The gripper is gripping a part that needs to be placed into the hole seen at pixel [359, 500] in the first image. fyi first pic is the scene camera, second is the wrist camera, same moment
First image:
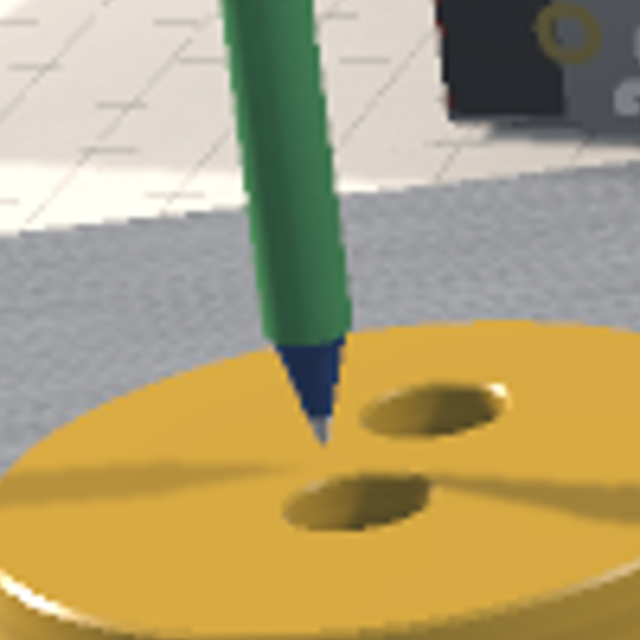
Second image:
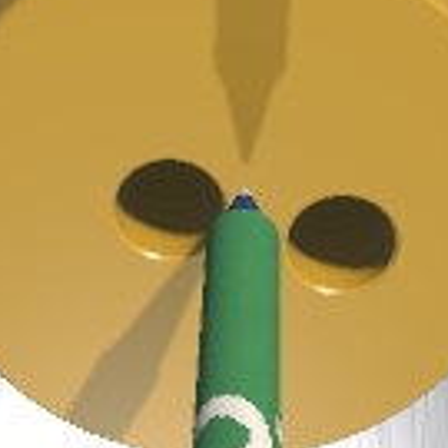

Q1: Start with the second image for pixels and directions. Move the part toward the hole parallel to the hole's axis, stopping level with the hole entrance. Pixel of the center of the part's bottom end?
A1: (244, 181)
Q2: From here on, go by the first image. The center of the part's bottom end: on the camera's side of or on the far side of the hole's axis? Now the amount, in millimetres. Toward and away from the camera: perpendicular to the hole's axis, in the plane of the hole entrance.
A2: far side, 8.2 mm
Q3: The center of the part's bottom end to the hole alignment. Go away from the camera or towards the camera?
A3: towards
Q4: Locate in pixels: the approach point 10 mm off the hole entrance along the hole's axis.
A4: (344, 383)
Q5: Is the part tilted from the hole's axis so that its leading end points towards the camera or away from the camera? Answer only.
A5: away
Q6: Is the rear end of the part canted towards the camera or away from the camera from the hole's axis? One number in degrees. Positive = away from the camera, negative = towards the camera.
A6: -2
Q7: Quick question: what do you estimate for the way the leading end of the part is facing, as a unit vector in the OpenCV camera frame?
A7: [0.05, 0.95, 0.32]
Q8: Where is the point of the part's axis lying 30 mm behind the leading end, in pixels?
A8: (278, 96)
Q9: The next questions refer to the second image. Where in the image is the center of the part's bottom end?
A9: (244, 190)
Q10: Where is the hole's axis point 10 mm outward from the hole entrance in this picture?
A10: (167, 259)
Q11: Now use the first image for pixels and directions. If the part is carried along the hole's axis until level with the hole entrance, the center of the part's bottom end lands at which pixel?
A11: (326, 466)
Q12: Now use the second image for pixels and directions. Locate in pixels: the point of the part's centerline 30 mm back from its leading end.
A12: (239, 358)
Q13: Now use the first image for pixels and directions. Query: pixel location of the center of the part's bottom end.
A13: (323, 442)
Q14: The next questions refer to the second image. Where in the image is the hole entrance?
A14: (169, 210)
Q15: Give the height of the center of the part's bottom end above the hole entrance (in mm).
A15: 2.1 mm
